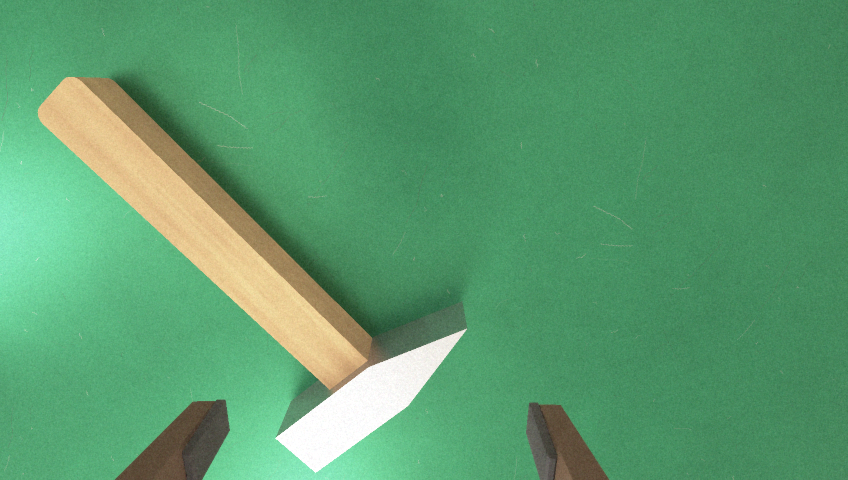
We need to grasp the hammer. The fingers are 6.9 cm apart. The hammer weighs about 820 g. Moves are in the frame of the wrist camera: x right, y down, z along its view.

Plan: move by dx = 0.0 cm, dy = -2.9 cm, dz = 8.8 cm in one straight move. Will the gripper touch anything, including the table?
No.

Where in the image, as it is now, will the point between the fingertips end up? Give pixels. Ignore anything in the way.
(397, 268)

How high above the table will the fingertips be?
5.9 cm
